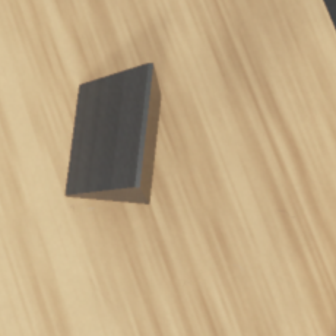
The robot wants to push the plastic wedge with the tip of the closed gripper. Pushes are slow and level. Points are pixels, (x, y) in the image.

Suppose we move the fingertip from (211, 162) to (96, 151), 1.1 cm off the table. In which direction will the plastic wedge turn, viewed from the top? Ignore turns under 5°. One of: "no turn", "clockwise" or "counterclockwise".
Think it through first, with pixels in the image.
In the image, it goes mostly left.
The center of mass is at (121, 138).
The push's line passes below the center of mass.
Pushing left, below the center of mass, turns it clockwise.
Answer: clockwise
